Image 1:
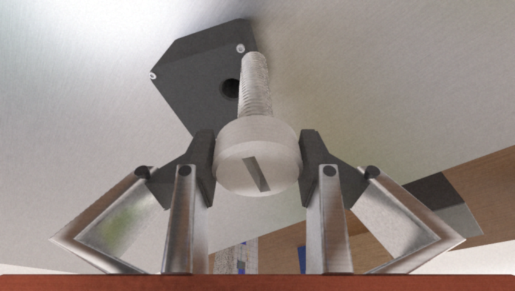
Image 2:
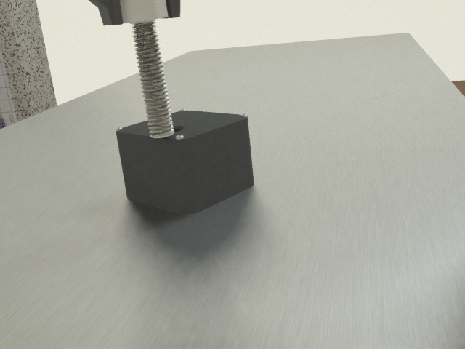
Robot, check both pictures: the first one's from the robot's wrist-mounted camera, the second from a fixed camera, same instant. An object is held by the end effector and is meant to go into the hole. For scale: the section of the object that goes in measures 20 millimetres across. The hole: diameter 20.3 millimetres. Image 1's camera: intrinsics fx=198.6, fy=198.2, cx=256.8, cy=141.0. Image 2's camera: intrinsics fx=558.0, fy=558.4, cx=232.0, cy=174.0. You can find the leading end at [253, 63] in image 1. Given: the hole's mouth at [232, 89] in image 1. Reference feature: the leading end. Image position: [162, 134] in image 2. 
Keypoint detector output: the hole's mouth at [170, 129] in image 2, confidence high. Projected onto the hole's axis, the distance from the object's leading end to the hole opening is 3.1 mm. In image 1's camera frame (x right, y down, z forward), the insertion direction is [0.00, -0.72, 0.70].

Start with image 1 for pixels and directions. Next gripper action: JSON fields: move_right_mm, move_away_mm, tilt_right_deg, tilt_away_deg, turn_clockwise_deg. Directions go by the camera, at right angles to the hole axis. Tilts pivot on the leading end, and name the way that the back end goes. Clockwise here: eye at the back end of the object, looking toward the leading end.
{"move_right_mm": -15.0, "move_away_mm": 27.7, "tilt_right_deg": -2, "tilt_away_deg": 0, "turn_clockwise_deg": 0}
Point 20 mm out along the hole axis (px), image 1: [230, 103]
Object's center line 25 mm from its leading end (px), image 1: [254, 79]
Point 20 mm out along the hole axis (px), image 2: [167, 105]
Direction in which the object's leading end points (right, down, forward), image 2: [0.13, 0.94, 0.32]
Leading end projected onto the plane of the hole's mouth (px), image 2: [162, 138]
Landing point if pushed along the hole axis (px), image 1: [253, 61]
